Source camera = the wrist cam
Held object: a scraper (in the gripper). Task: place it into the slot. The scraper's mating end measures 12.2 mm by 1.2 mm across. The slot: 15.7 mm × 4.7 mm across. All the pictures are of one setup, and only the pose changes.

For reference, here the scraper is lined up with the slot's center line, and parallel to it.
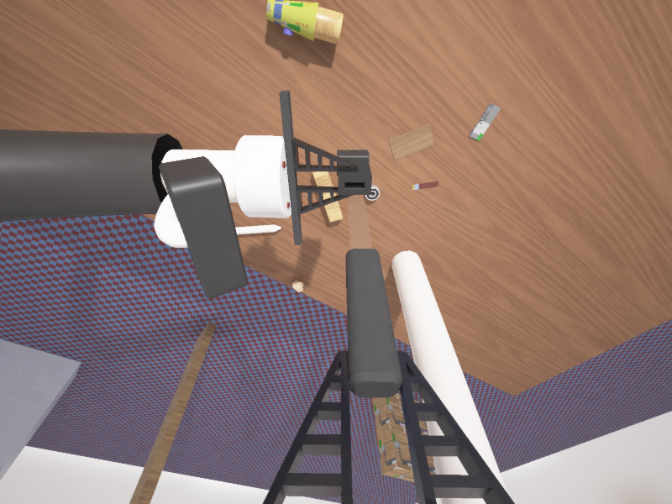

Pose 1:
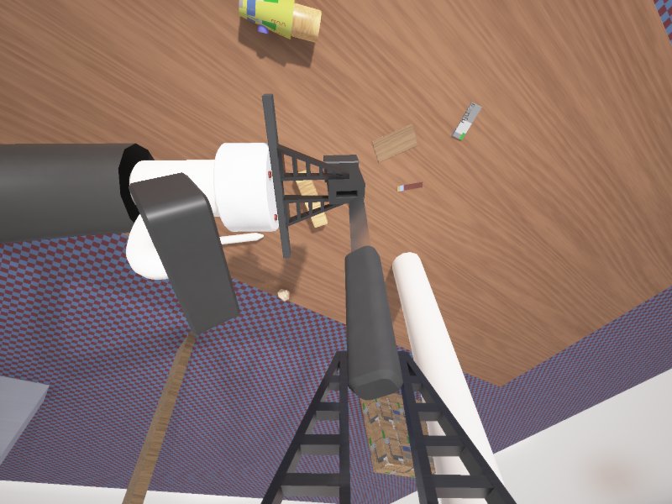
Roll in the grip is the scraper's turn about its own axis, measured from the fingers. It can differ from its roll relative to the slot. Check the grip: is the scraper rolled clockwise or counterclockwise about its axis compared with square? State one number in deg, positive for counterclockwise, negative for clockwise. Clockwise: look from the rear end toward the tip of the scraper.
32
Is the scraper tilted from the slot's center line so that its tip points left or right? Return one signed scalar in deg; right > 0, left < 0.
5
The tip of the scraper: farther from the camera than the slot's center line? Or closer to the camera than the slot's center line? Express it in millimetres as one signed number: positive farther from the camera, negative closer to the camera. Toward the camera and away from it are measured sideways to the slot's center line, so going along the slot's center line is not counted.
2.5
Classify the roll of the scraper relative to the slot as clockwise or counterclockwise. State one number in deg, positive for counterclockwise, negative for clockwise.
32

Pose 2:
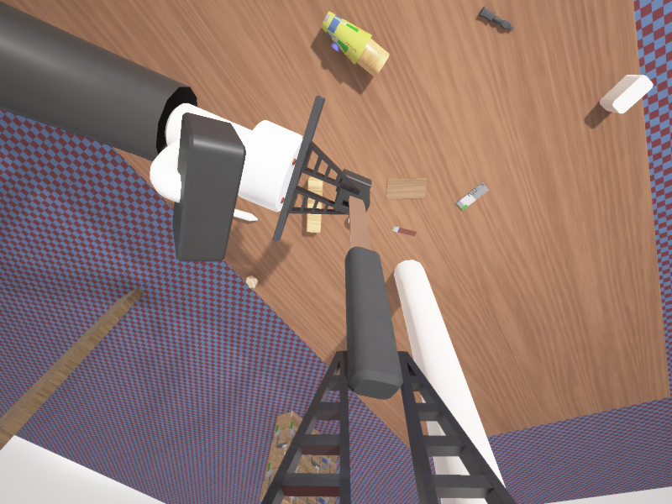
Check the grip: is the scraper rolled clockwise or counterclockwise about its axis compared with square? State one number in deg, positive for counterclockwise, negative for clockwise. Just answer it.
-20
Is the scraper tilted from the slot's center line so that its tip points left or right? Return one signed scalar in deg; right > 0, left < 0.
-5
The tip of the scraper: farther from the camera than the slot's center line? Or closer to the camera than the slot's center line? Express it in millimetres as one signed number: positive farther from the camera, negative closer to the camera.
-15.6
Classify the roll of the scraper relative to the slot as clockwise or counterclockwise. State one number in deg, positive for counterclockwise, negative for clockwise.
1

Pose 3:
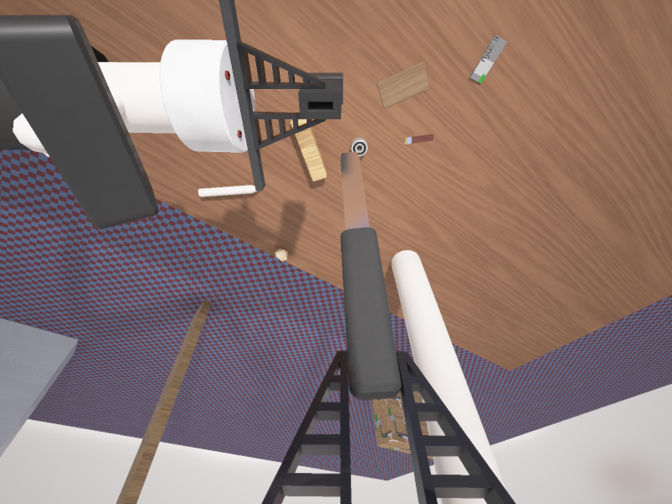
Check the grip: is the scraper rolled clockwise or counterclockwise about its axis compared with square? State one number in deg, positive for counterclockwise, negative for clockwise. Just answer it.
6
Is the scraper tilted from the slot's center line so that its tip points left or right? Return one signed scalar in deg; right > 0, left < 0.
-3
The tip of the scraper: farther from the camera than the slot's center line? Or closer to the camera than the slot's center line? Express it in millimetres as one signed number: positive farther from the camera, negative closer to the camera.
23.9
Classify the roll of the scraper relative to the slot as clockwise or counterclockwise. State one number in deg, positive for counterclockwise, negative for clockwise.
7

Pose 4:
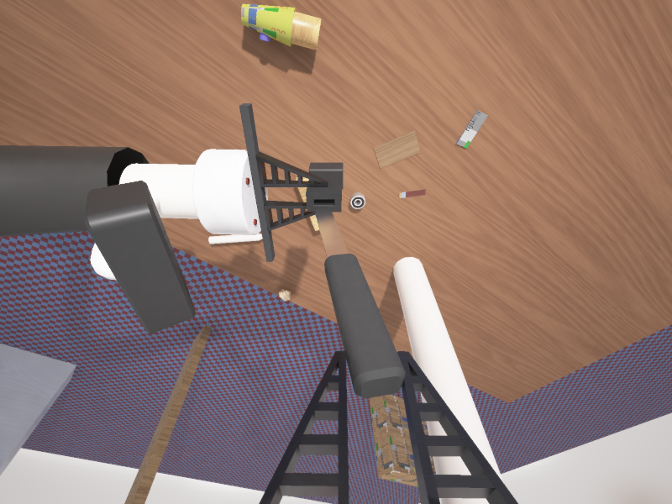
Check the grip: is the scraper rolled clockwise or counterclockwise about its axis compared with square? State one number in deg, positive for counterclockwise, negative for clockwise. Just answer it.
0
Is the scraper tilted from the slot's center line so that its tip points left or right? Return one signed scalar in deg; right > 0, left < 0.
-10
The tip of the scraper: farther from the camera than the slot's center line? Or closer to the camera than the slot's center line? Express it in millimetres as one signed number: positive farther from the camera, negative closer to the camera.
2.5
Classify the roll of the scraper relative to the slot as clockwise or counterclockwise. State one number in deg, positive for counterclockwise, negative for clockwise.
0

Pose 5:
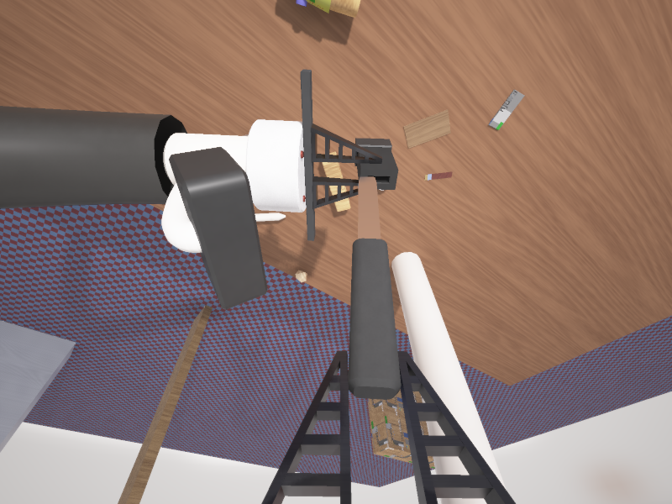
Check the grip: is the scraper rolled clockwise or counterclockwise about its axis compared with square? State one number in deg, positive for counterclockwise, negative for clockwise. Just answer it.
0
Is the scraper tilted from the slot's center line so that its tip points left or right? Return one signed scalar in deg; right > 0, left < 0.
4
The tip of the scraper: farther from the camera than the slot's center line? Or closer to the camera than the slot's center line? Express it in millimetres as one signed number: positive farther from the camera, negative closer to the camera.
-7.2
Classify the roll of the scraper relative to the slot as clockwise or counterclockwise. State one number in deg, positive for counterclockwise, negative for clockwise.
2

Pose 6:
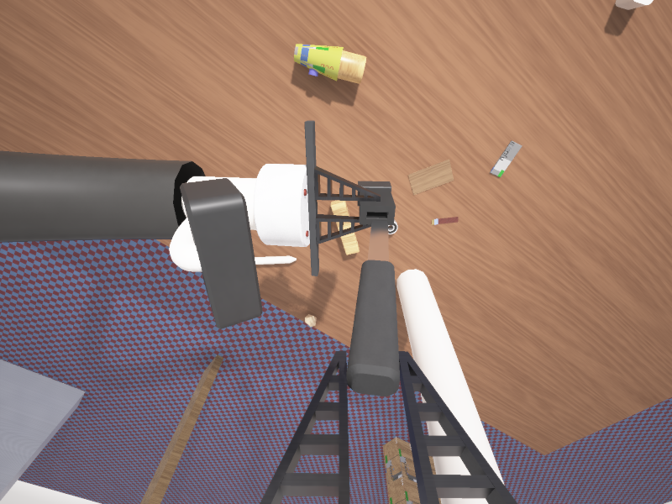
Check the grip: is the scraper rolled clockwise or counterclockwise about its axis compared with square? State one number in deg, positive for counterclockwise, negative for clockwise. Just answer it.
0
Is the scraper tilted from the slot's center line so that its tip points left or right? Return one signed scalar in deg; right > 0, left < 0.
5
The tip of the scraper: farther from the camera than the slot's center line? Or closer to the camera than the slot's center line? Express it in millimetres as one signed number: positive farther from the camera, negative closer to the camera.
3.5
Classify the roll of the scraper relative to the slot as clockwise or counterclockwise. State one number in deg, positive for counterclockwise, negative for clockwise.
0
